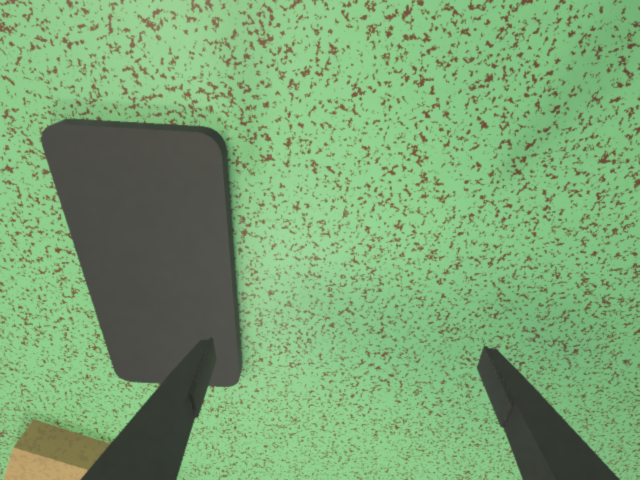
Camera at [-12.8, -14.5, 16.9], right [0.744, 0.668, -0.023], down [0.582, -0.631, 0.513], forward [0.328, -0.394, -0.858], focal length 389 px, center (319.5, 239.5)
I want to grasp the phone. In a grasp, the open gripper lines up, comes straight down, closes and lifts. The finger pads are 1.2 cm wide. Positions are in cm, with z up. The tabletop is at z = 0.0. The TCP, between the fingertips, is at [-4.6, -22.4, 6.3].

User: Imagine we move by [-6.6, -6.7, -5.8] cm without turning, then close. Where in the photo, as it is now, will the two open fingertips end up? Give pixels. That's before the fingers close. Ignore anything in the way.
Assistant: [67, 270] and [260, 275]

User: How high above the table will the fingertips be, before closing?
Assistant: 0.5 cm

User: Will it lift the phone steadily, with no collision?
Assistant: Yes.

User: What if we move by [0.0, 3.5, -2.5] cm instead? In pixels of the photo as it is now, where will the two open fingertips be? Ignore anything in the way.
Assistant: [279, 256] and [531, 263]

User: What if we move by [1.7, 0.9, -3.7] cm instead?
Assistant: [275, 297] and [492, 303]

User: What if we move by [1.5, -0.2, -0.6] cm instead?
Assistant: [246, 359] and [493, 367]

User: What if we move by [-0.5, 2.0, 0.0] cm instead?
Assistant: [234, 312] and [517, 320]
